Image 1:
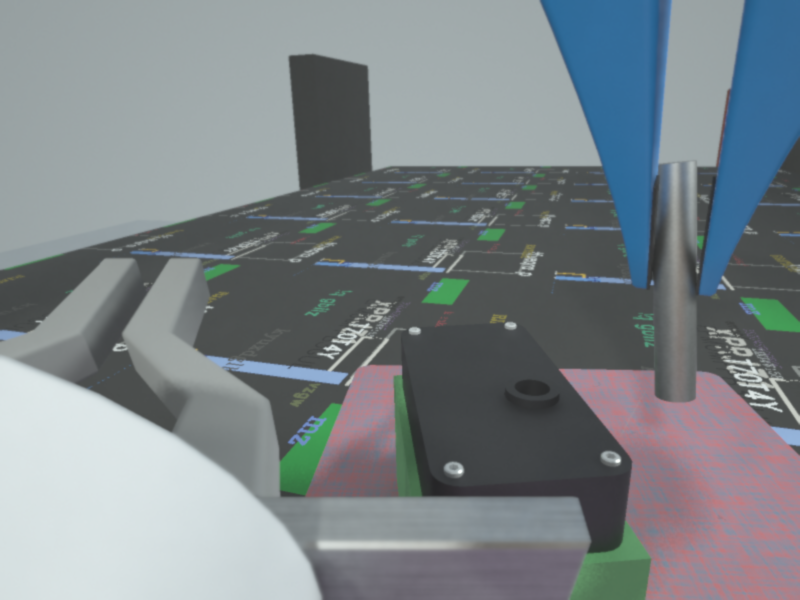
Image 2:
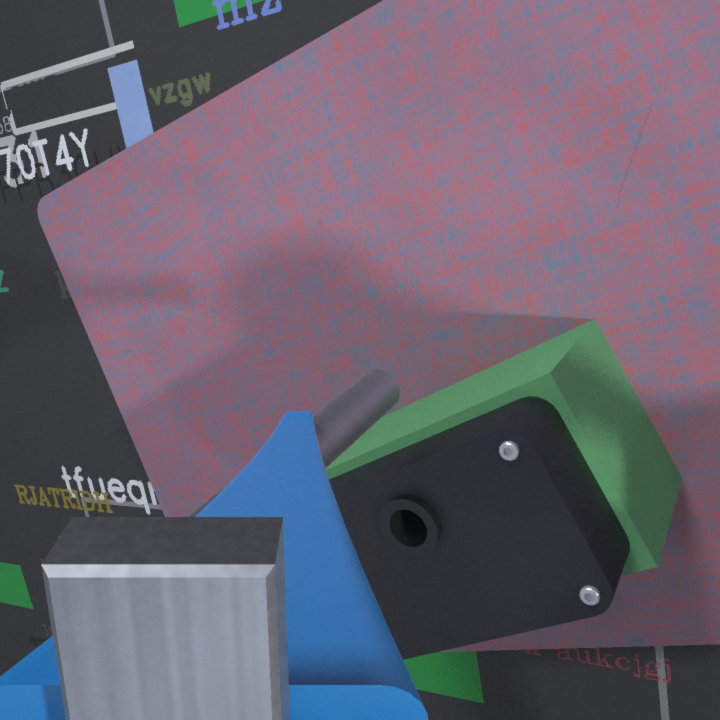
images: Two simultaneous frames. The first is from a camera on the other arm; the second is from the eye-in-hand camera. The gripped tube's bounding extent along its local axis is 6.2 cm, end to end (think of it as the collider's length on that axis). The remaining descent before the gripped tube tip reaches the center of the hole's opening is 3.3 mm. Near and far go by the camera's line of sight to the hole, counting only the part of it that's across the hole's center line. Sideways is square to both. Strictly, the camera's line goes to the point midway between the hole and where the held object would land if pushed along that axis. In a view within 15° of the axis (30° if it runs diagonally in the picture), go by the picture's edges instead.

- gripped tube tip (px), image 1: (675, 395)
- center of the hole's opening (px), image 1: (532, 387)
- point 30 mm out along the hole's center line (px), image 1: (537, 291)
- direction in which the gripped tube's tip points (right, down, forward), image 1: [0.10, 0.98, 0.19]
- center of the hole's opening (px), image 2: (408, 528)
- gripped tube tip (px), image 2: (380, 388)
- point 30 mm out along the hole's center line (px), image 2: (351, 594)
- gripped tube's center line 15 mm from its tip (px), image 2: (346, 418)
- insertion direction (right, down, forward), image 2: [0.47, -0.30, 0.83]
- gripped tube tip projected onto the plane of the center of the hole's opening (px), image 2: (386, 384)
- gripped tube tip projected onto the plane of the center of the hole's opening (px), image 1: (673, 406)
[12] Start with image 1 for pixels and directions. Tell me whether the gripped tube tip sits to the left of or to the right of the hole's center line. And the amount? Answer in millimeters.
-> 38 mm right
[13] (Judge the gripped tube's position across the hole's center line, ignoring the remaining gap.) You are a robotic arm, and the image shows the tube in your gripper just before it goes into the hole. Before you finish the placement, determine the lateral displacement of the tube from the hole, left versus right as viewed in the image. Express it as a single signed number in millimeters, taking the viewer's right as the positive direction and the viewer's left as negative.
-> +38 mm
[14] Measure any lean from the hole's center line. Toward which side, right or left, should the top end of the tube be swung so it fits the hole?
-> right
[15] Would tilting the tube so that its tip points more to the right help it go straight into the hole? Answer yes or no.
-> no
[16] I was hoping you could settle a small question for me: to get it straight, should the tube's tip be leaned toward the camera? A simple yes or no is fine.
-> No
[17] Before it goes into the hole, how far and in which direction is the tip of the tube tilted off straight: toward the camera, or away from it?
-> 5.0° toward the camera
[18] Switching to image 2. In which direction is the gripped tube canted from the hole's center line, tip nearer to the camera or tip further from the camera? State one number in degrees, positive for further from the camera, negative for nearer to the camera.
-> -8.2
